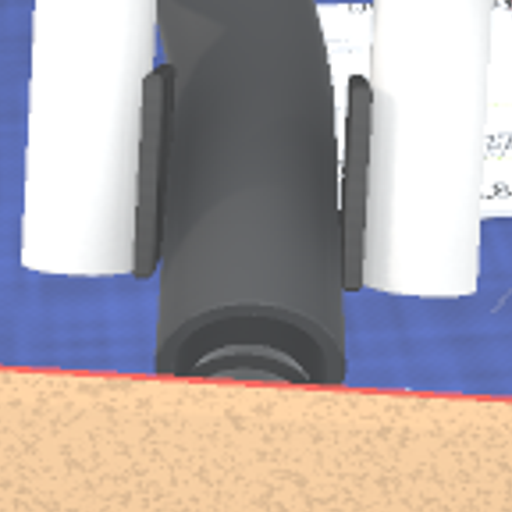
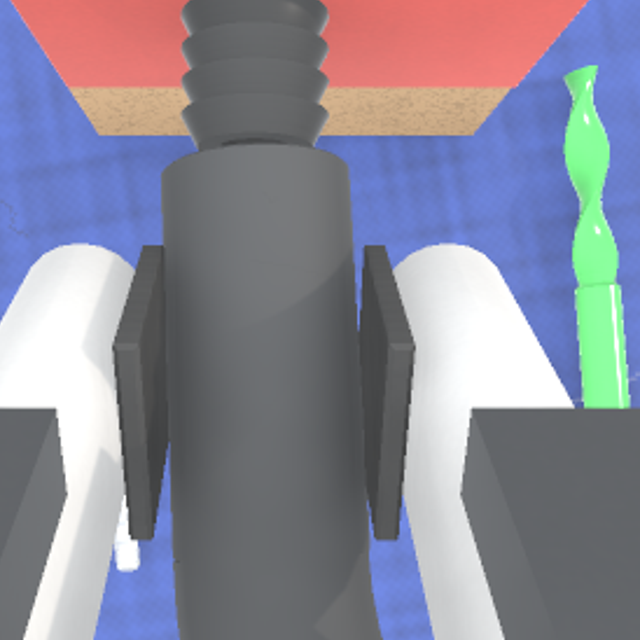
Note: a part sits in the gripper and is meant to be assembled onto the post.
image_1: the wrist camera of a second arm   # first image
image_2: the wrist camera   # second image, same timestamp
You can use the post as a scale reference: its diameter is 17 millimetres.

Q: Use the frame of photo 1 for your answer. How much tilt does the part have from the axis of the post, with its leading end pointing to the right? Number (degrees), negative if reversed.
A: 3
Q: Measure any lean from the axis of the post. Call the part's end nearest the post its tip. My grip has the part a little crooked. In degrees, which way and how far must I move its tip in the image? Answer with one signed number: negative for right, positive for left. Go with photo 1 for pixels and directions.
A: 3°
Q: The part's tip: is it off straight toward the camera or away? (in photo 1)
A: Away, by 4°.
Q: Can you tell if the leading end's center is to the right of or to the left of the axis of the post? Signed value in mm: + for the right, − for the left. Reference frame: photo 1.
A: 0.0
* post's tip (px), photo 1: (248, 388)
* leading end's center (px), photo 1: (250, 369)
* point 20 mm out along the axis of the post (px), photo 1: (257, 270)
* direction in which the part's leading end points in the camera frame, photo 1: [-0.01, 0.60, -0.80]
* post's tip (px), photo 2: (254, 148)
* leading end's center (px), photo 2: (254, 174)
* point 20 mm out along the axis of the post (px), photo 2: (254, 322)
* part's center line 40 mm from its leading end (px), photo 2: (270, 528)
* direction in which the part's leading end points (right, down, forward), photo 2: [-0.04, -0.99, 0.12]
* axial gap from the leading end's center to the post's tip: 3.0 mm
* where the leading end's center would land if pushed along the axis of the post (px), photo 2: (254, 148)
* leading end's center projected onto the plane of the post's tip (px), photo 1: (248, 388)
